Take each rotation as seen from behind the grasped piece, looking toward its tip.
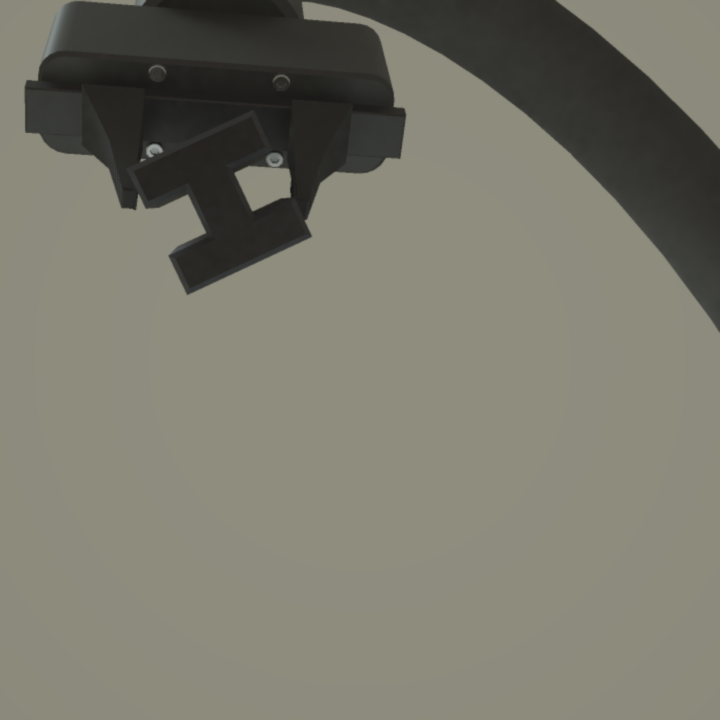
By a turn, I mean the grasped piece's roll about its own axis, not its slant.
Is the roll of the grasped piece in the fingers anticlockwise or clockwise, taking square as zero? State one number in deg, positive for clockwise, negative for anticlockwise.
28
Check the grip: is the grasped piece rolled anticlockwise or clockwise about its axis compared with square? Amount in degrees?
28 degrees clockwise
